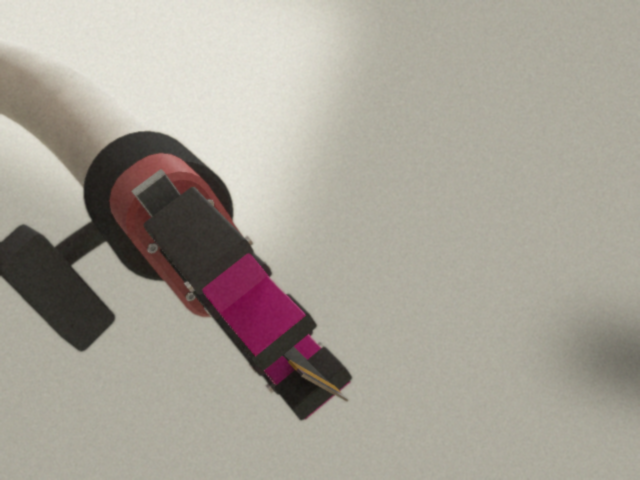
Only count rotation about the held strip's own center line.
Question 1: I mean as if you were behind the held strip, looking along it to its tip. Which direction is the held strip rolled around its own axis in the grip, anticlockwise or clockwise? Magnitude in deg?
17° clockwise
